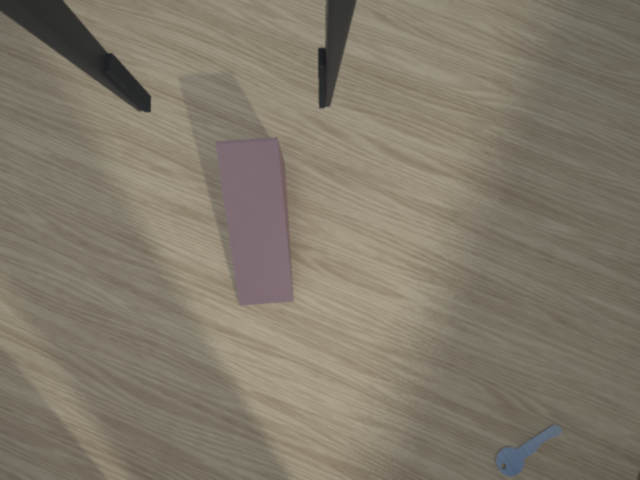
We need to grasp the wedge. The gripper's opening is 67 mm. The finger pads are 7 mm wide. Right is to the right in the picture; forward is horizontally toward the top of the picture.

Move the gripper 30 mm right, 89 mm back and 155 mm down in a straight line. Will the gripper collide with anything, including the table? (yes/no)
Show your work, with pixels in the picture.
Path of the gripper's tip: [235, 102] to [315, 306]
Height above the table: 132 mm to -23 mm
After 141 mm, a finger hits the wedge at [254, 277].
Answer: yes
